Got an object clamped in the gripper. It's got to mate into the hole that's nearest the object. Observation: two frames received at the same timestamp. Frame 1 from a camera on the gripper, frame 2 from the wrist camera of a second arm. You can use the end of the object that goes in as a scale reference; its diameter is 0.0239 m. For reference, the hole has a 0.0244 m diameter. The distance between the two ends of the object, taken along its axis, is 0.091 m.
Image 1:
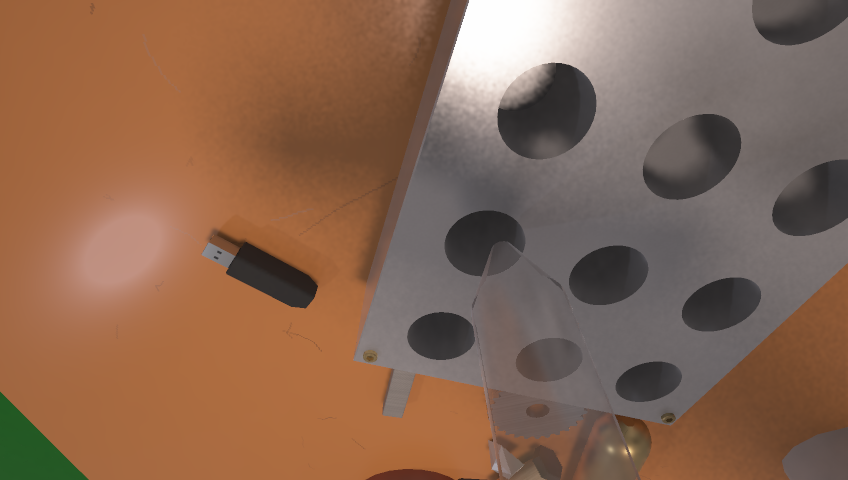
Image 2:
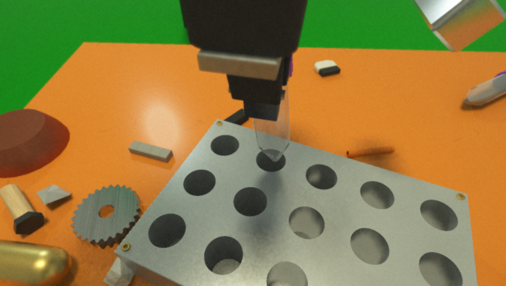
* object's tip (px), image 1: (501, 248)
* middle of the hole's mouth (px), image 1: (484, 245)
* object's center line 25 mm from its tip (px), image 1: (521, 318)
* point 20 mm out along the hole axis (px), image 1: (493, 288)
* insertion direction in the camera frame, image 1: [0.01, -0.57, 0.82]
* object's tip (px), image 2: (275, 158)
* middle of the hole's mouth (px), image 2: (270, 160)
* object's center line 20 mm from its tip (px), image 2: (273, 142)
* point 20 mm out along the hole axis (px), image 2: (272, 143)
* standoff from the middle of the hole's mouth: 7 mm
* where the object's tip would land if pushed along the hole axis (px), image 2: (274, 164)
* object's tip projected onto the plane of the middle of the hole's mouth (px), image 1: (498, 235)

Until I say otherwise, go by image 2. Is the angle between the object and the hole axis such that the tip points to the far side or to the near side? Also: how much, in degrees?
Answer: far side, 4 degrees

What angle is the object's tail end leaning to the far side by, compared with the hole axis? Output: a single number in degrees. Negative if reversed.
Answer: -4

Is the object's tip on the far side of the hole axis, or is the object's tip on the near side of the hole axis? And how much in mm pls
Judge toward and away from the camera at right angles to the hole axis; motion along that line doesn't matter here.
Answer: near side, 4 mm

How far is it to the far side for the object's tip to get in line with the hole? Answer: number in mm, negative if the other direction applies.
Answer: +4

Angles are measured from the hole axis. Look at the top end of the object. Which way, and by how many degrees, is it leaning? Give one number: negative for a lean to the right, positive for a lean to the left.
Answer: +7°

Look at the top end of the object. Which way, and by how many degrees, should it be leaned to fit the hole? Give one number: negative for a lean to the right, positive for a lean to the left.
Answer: -7°

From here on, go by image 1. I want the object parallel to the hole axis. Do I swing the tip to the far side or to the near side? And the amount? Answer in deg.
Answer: far side, 8 degrees

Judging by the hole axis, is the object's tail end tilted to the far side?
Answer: yes
